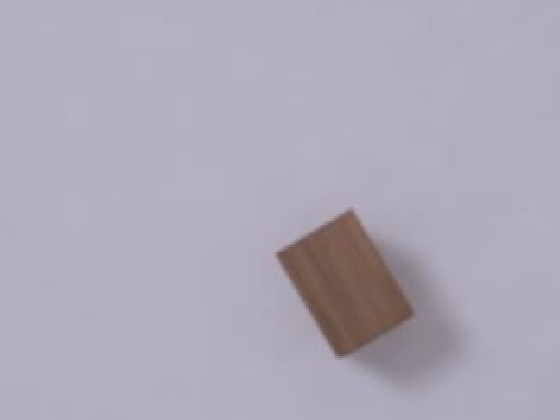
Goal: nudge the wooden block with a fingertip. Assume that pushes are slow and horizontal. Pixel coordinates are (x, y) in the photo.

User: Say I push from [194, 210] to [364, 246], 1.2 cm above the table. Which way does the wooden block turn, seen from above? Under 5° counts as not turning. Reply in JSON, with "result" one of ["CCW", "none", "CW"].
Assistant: {"result": "CW"}
